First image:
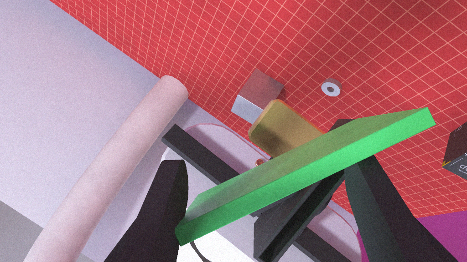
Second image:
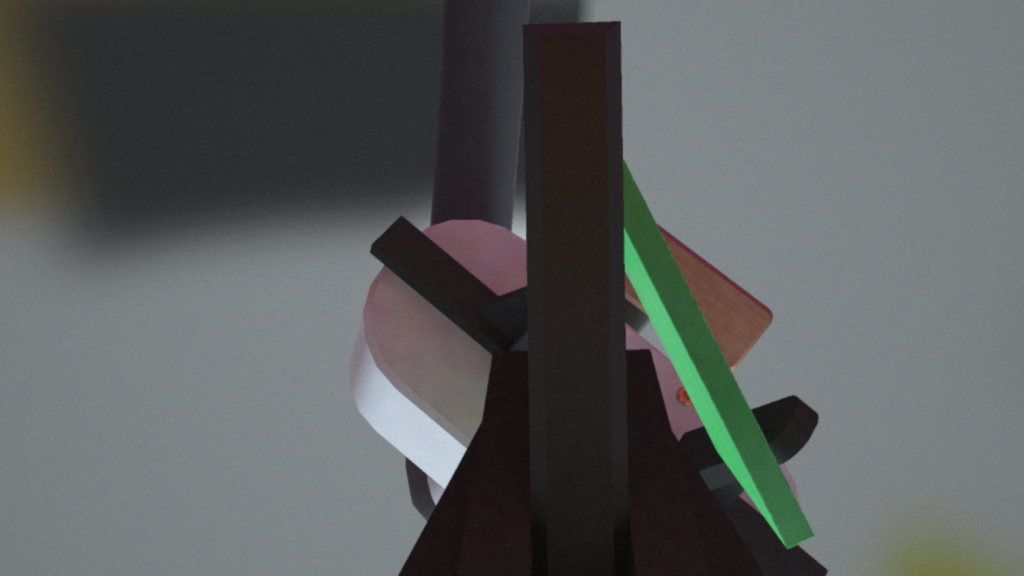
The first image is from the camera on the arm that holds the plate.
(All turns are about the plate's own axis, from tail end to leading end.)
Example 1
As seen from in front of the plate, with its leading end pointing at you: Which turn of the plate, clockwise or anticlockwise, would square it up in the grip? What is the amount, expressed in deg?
23° anticlockwise
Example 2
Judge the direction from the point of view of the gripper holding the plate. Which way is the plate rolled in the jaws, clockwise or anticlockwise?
anticlockwise
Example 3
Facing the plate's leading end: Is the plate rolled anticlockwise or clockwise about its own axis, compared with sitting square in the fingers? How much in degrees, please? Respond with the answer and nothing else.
23° clockwise
